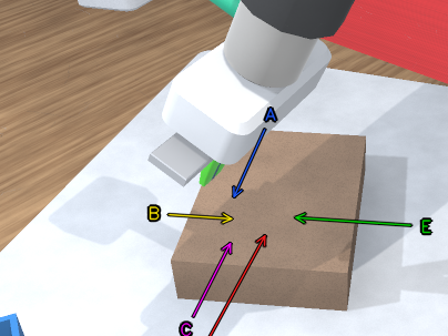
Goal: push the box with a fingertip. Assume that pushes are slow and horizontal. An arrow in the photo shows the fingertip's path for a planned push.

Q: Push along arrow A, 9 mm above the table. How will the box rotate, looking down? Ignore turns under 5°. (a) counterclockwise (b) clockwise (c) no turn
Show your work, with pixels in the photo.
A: The push goes from [264, 129] to [234, 196].
In the photo, it goes mostly down.
The center of mass is at [280, 210]. Projected to the push's height, it's at [280, 219].
The push's line passes left of the center of mass.
Pushing down, left of the center of mass, turns it counterclockwise.
Answer: a
